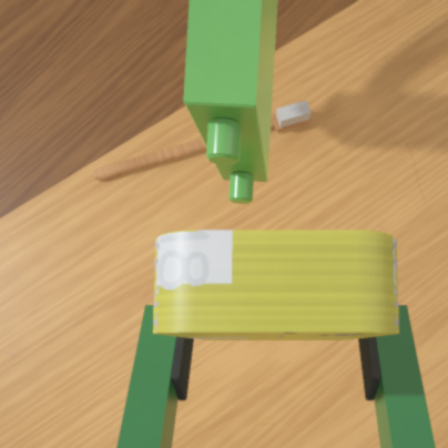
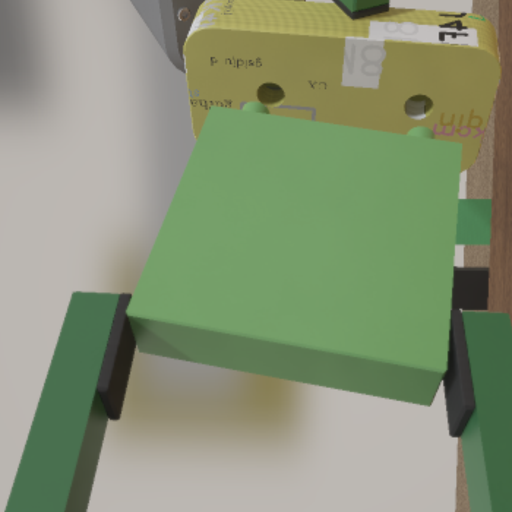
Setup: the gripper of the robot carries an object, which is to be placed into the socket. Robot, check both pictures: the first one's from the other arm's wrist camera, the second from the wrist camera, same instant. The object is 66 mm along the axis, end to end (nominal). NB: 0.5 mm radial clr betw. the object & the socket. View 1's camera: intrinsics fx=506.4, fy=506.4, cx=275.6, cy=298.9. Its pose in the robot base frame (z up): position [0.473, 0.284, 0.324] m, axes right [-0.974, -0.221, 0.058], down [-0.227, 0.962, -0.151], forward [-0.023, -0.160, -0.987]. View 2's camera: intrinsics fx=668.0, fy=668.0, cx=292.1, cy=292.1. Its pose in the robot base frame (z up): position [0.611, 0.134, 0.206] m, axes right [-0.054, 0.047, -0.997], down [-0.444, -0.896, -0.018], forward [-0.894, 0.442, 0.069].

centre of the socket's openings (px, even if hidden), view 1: [266, 270]
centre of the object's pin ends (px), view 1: [233, 184]
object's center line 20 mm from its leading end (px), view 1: [237, 102]
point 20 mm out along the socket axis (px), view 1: [266, 189]
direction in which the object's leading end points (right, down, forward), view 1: [-0.06, 1.00, -0.02]
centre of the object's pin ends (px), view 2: [338, 123]
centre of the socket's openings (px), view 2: [344, 101]
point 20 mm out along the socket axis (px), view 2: [339, 148]
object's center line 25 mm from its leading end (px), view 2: [320, 198]
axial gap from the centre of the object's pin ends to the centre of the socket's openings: 21 mm
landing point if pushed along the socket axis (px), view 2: [343, 73]
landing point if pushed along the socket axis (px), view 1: [232, 270]
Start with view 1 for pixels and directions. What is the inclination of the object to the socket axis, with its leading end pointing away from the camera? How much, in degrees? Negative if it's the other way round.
5
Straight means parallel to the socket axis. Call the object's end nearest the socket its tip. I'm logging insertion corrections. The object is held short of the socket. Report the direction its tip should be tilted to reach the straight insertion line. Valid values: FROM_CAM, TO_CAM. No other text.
TO_CAM
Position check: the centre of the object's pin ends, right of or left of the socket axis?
left
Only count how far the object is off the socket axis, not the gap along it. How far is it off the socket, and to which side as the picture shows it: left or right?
8 mm to the left
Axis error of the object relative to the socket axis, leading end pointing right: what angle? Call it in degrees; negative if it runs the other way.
-3
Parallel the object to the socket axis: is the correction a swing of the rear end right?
no
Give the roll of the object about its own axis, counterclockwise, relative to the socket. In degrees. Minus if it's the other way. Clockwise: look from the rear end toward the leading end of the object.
-1
